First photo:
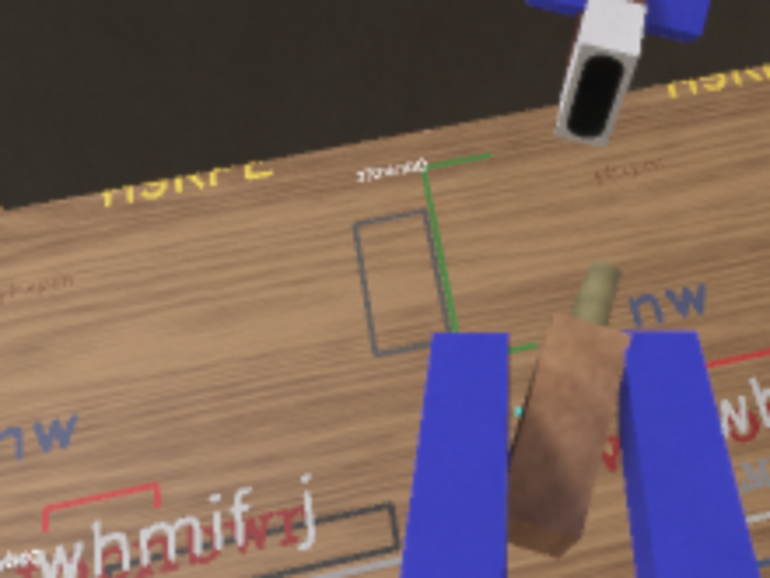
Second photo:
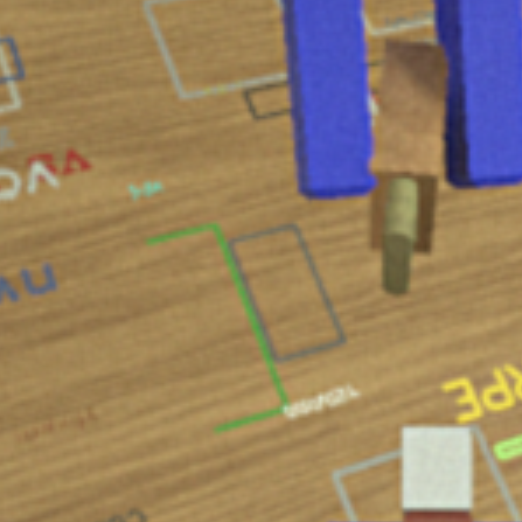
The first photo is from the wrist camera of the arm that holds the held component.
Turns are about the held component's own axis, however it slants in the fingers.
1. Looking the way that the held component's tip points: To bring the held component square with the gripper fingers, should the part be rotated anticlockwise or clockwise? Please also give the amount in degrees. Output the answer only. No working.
Anticlockwise, 6.3 deg
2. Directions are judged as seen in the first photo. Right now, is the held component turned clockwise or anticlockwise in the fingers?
Clockwise
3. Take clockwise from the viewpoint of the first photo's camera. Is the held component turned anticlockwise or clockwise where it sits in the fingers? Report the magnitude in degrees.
Clockwise, 6.3 deg
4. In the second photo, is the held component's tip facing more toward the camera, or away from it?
Toward
